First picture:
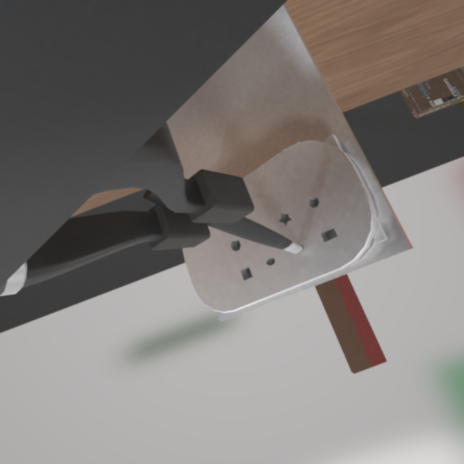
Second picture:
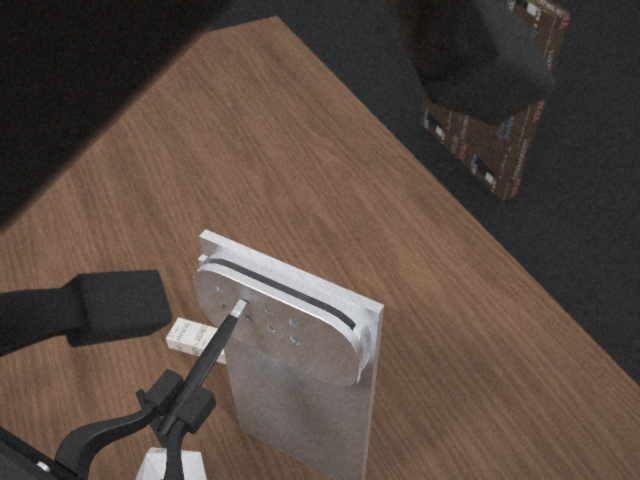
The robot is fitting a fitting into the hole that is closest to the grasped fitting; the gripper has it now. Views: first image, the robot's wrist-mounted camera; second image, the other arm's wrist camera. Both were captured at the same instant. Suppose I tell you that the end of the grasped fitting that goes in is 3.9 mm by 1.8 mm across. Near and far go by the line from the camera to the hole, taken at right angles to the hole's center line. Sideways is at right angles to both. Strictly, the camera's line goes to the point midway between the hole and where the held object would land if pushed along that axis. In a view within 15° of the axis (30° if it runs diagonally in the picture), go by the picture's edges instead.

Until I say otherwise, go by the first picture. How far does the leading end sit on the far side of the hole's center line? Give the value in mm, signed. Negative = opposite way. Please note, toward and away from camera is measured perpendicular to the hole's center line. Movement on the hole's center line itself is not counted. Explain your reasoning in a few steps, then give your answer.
The first picture: leading end at x=298, y=249, hole at x=297, y=248
The second picture: leading end at x=243, y=301, hole at x=244, y=300
Let g be the gap along the axis, d the offset away from the first picture's camera, and s the offset downward in the first picture
s ≈ 0.3 mm
In the first picture it looks 0.0 mm out along the axis: 0.44 g + 0.9 d = 0.0
In the second picture it looks 0.6 mm out along the axis: 0.88 g - 0.09 d - 0.46 s = 0.6
Solving: g = 0.8 mm, d = -0.4 mm
Answer: -0.4
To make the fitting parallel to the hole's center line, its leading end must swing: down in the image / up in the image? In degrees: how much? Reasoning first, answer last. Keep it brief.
Leading end at x=298, y=249
50 mm back along its center line: x=186, y=205
If it were straight, that would be at x=198, y=262
The difference has a component of 59.9 px up in the image
At about 4.3 px/mm, that's 59.9 / 4.3 = 13.9 mm
Its tail end leans asin(13.9 / 50) = 16° that way, so its leading end points down in the image
Answer: up, 16°
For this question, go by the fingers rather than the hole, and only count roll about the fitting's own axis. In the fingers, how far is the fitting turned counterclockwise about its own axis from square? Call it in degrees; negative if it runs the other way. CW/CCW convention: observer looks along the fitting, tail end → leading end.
4
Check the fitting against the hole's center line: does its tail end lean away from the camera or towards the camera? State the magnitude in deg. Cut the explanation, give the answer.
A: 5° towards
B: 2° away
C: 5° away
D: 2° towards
C
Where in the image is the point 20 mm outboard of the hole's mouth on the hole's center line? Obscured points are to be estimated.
x=268, y=252
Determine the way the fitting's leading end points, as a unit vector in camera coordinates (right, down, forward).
[0.68, 0.26, 0.69]
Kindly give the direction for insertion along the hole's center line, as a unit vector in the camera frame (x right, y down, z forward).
[0.61, -0.01, 0.79]
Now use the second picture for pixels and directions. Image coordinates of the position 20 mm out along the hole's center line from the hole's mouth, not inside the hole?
x=216, y=335
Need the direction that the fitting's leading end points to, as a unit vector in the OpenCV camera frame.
[0.47, -0.80, 0.37]
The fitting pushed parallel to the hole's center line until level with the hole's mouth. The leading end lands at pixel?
x=244, y=300
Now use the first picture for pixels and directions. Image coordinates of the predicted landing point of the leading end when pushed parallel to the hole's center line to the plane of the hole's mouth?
x=299, y=249
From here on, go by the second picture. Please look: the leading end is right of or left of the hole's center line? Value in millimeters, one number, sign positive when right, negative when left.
-0.5
